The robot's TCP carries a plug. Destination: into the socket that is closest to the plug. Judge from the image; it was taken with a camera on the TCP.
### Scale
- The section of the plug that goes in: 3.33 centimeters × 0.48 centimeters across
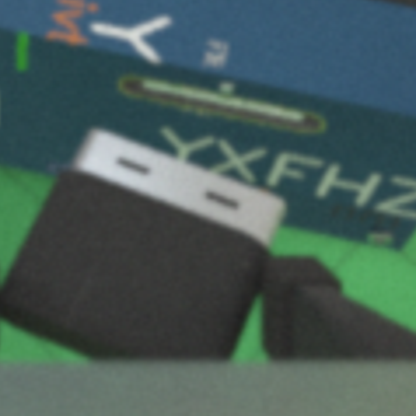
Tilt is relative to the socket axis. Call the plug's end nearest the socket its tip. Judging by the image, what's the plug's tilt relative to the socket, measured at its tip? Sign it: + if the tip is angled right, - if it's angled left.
12.3°

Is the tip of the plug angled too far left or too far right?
Too far right

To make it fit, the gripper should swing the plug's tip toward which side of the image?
Left

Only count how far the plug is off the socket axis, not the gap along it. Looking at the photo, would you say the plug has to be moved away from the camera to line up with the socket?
Yes

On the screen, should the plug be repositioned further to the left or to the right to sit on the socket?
It should be repositioned further to the right.

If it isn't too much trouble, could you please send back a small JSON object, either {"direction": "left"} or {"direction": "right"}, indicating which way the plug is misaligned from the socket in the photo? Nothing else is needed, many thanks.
{"direction": "left"}

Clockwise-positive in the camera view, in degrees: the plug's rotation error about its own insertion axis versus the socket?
-4.5°

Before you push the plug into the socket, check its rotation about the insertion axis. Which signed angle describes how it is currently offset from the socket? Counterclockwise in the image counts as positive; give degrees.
+4.5°
